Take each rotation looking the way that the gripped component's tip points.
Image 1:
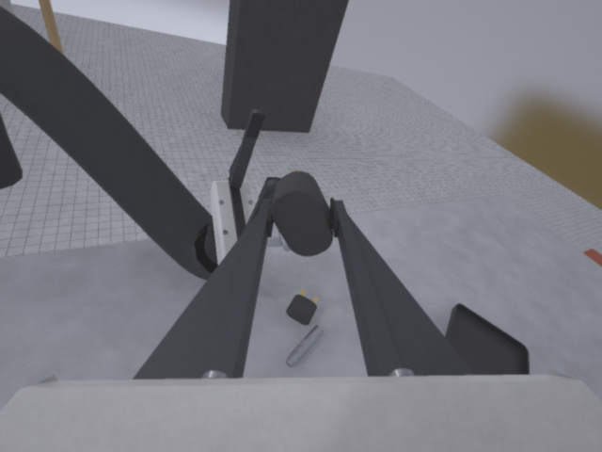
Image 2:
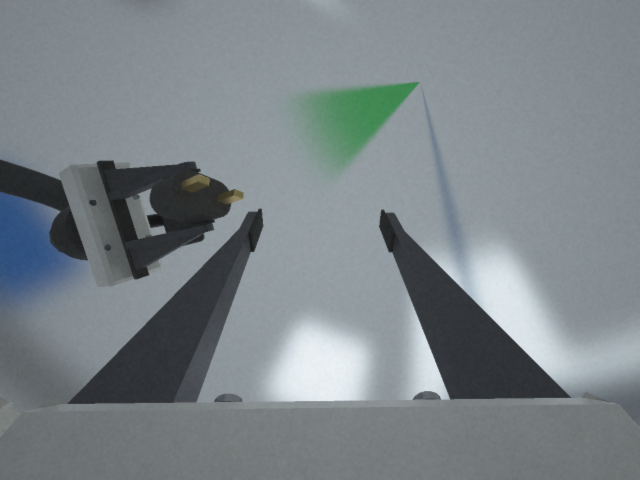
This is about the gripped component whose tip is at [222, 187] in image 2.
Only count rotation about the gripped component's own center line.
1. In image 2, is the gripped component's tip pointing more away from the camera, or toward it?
Toward

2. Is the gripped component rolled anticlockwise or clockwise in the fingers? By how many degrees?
Anticlockwise, 27°
